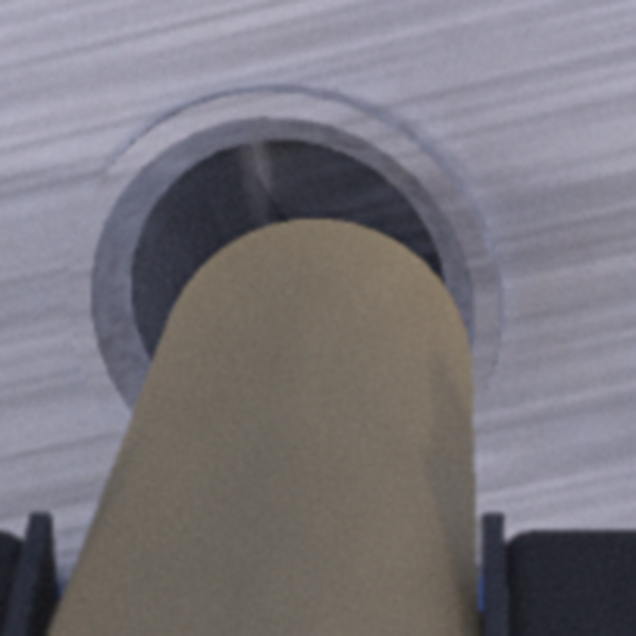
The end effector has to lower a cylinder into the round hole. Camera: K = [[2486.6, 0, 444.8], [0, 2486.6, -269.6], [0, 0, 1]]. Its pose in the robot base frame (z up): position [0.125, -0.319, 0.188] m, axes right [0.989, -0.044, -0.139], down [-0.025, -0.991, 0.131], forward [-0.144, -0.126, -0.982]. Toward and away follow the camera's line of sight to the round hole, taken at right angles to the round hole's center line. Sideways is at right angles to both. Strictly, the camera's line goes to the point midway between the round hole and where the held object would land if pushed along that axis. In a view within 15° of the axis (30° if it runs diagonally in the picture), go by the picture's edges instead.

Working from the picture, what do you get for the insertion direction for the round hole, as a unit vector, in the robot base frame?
[0.00, 0.00, -1.00]

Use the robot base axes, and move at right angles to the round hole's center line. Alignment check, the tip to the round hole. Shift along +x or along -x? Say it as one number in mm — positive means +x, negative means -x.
-4

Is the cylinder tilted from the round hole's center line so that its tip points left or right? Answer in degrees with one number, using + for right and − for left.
-5

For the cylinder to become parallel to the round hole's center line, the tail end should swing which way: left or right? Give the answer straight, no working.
left

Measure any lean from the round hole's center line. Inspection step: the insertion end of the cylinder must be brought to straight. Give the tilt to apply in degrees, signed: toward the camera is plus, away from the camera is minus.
8°

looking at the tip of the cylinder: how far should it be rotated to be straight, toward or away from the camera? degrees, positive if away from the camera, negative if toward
-8°

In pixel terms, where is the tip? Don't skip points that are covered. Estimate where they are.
(317, 362)

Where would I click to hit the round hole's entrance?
(280, 306)

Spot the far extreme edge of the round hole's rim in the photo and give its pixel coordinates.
(209, 440)

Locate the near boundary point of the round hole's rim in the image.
(353, 170)

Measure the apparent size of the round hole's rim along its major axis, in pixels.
326 px

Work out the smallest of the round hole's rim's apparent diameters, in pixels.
304 px

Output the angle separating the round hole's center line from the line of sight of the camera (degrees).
24 deg

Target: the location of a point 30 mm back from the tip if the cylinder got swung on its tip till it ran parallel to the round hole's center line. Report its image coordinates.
(192, 612)

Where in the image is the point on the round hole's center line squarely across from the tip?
(252, 355)

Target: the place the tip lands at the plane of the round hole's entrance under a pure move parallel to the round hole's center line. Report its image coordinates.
(341, 313)
